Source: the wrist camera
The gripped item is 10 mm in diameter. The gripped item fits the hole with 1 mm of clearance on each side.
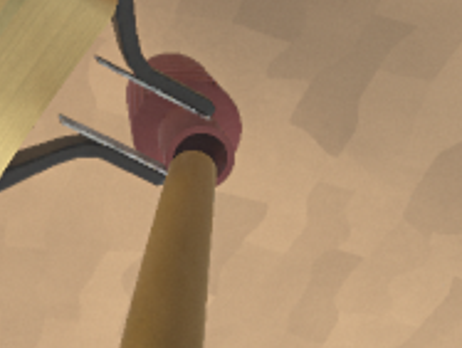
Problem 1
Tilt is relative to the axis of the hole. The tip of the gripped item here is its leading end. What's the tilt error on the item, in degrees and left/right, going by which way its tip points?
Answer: 7° right
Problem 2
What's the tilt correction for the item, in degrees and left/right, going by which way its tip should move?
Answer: 7° left
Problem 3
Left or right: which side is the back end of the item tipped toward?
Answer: Left
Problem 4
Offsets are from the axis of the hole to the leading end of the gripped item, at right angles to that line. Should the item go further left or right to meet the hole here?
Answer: right
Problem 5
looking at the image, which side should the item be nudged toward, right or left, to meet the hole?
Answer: right
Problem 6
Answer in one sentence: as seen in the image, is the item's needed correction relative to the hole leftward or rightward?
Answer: Its needed correction is rightward.
